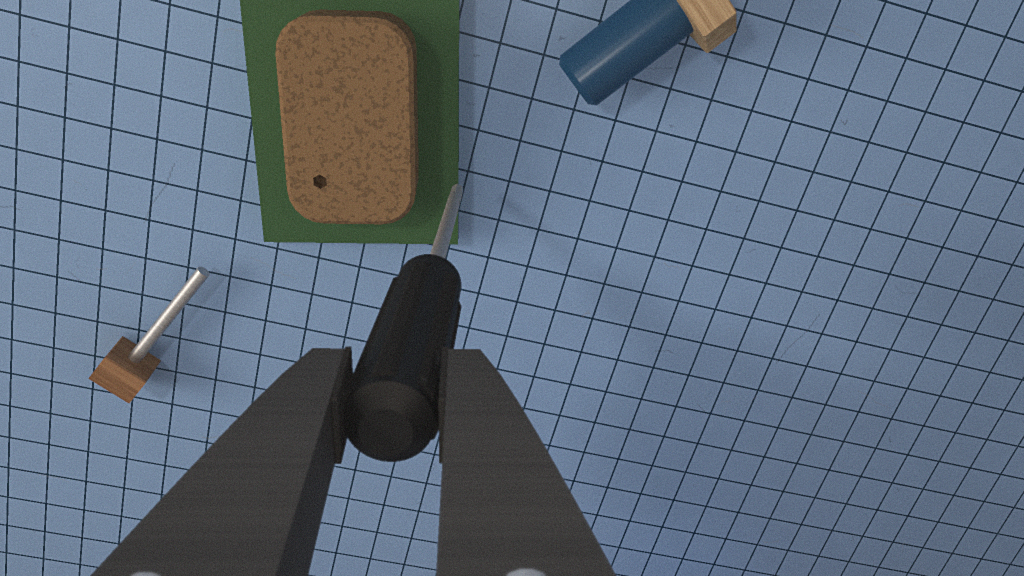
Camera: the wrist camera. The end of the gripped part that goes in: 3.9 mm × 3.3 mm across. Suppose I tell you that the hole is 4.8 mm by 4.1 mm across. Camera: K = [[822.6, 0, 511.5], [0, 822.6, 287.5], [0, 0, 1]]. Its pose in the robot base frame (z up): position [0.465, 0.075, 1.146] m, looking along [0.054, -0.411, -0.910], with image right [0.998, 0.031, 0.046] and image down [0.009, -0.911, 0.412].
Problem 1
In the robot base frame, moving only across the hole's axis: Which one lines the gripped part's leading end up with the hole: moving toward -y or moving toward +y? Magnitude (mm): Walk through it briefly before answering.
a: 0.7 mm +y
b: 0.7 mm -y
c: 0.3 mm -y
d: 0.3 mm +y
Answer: Move to the right ≈ -41.7 mm, along [0.95, -0.30, 0.00]
Move further from the camera ≈ 12.4 mm, along [-0.30, -0.95, 0.00]
y: -41.7 × -0.3 + 12.4 × -0.95 = 0.7 mm
Final answer: a
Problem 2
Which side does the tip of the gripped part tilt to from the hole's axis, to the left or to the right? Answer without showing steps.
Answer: Right
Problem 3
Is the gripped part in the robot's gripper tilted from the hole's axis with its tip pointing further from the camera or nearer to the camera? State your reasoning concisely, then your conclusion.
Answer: Tip at x=457, y=189
50 mm back along its center line: x=443, y=236
If it were straight, that would be at x=454, y=247
The difference has a component of 6.4 px nearer to the camera
At about 3.6 px/mm, that's 6.4 / 3.6 = 1.8 mm
Its tail end leans asin(1.8 / 50) = 2° that way, so its tip points further from the camera
Final answer: Further
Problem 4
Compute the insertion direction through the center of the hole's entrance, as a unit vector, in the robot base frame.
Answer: [0.00, 0.00, -1.00]
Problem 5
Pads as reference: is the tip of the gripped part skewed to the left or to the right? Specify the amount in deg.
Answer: Right, 3°
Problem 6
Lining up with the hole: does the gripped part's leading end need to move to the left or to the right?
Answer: Left
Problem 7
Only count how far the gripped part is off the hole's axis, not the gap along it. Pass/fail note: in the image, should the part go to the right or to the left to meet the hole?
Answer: To the left
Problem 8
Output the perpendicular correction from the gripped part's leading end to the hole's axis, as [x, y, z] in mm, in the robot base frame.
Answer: [-43.5, 0.8, 0.0]
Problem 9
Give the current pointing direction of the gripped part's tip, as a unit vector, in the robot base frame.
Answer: [0.06, -0.06, -1.00]
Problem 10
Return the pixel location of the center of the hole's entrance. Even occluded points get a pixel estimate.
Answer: x=320, y=181
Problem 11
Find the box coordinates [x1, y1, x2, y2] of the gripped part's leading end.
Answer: [452, 183, 462, 194]
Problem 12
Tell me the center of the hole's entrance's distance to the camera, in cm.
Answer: 26.9 cm
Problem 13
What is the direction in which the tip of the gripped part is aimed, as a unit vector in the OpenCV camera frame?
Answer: [0.01, -0.36, 0.93]
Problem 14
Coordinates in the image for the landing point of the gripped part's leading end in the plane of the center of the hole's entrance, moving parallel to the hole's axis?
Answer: x=457, y=186
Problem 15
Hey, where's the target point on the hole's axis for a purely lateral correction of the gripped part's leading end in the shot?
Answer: x=318, y=184
